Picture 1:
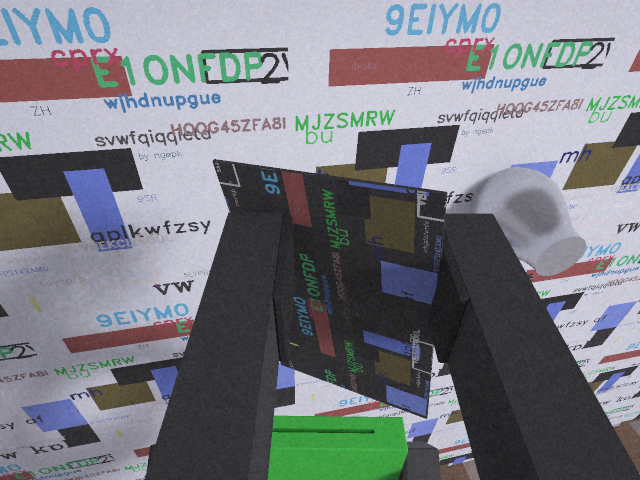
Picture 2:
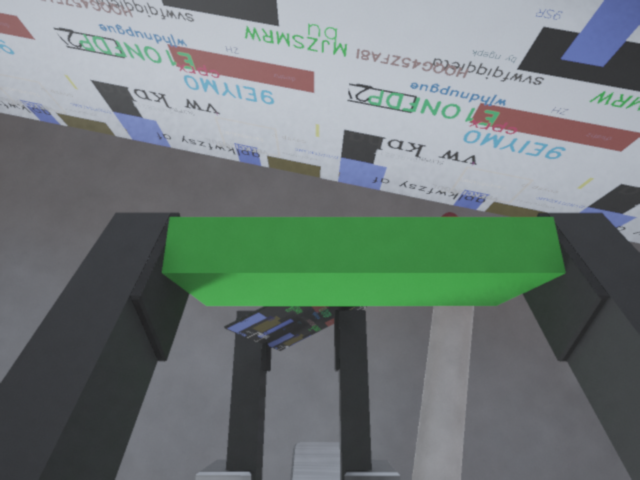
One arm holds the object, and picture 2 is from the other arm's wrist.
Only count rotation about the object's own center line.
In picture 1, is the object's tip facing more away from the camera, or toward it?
Away
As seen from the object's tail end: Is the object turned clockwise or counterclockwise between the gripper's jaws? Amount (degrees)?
Clockwise, 25.5°
